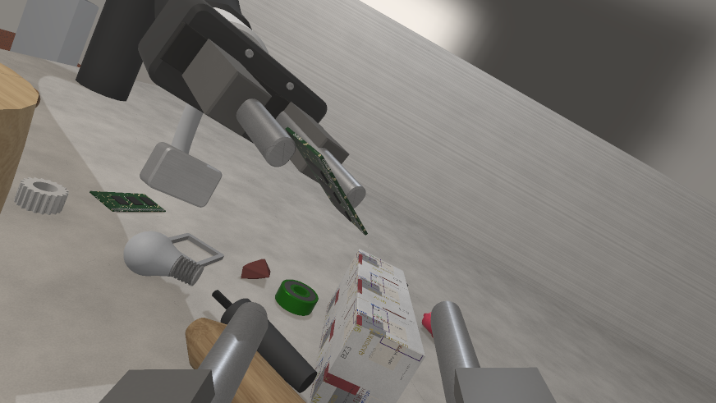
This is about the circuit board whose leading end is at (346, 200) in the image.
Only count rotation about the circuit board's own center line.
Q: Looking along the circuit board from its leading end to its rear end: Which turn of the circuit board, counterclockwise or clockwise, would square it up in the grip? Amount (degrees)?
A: 21.0 degrees counterclockwise
